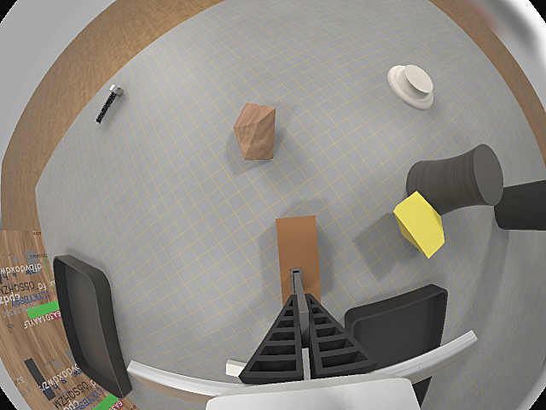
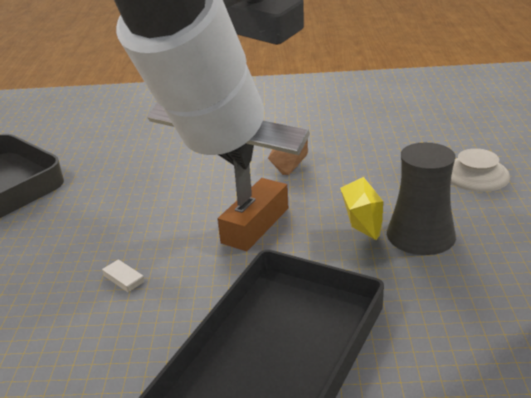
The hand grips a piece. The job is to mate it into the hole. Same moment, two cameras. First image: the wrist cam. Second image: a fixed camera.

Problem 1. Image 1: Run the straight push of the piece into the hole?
Yes. It's lined up and straight, so guide it straight in.
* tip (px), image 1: (297, 285)
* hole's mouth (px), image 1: (297, 283)
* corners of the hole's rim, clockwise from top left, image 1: (293, 271), (299, 270), (300, 295), (294, 296)
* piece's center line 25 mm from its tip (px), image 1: (299, 299)
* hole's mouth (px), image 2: (245, 204)
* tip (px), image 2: (244, 200)
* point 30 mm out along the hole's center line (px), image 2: (242, 172)
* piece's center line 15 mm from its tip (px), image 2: (243, 185)
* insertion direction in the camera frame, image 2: [0.06, 0.84, 0.54]
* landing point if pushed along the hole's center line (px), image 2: (245, 203)
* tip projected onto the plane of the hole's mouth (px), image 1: (297, 283)
